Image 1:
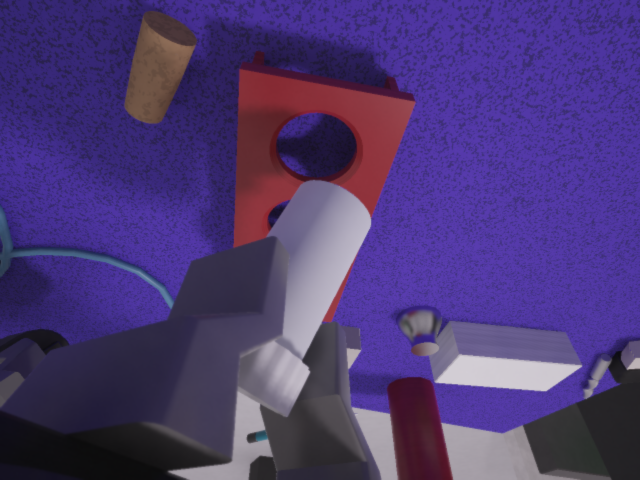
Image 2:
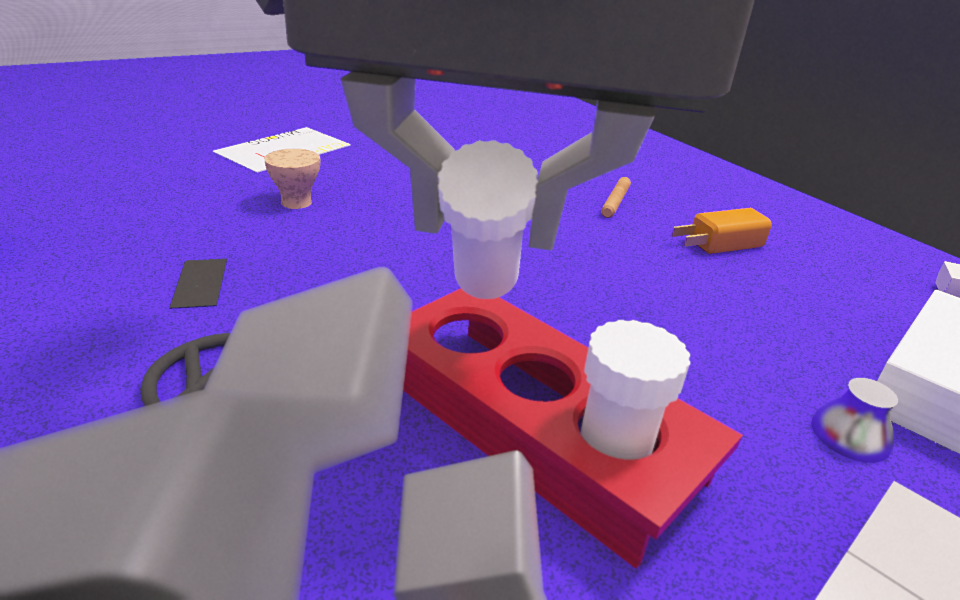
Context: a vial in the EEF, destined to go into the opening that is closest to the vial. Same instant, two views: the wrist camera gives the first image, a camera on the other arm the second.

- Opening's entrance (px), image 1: [316, 153]
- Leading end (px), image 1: [334, 207]
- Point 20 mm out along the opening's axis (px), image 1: [315, 189]
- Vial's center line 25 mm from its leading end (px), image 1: [296, 272]
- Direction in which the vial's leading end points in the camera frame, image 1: [0.45, -0.78, 0.44]
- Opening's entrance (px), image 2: [468, 328]
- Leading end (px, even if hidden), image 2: [486, 272]
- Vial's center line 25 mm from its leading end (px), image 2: [487, 237]
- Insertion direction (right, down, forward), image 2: [-0.07, 0.84, 0.54]
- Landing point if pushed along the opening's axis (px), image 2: [482, 324]
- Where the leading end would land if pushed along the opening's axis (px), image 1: [332, 160]
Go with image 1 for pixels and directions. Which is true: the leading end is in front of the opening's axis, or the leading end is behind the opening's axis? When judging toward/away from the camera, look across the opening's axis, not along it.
Behind
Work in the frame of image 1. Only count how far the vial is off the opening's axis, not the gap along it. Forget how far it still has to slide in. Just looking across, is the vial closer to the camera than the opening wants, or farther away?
farther away
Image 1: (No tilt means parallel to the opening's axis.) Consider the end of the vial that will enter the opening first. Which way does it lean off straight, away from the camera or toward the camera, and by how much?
Toward the camera, 14°
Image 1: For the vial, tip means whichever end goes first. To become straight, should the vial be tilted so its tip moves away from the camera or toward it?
It should be tilted so its tip moves away from the camera.
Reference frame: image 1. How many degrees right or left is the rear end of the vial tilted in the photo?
27° left.
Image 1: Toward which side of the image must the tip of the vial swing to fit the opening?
Left
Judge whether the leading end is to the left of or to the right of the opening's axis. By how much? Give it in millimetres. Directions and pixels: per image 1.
5.8 mm right
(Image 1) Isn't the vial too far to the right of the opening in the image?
Yes
